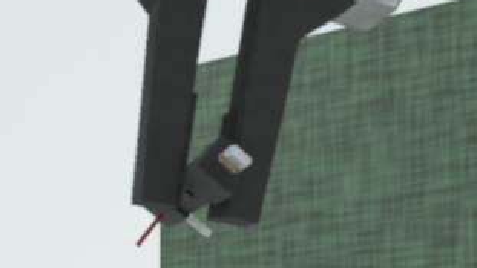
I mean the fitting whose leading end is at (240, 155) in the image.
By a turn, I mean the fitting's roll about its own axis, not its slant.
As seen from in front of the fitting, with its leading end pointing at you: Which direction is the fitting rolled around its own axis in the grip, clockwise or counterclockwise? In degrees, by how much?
29 deg clockwise
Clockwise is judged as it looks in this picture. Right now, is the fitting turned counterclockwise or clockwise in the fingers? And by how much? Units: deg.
29 deg clockwise
